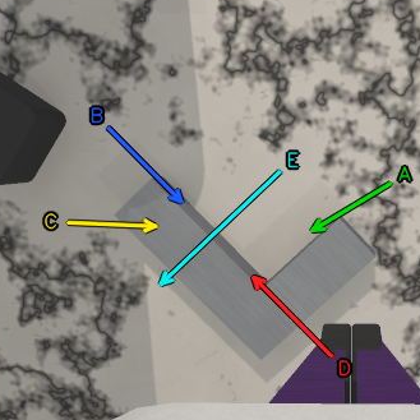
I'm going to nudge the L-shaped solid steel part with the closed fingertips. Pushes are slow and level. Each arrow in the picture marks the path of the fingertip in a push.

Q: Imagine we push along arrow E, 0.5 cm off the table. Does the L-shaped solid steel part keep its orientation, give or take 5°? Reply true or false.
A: false
